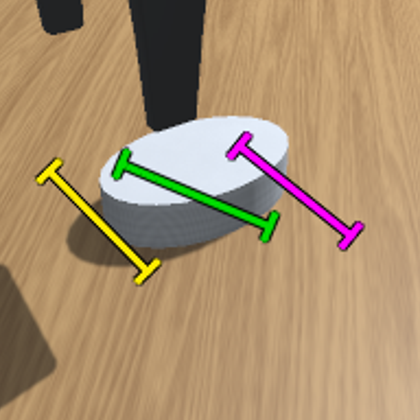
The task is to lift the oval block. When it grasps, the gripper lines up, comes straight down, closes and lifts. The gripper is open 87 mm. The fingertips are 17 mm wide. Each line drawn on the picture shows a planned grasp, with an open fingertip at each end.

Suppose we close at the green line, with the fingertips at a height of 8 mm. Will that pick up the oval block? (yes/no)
yes
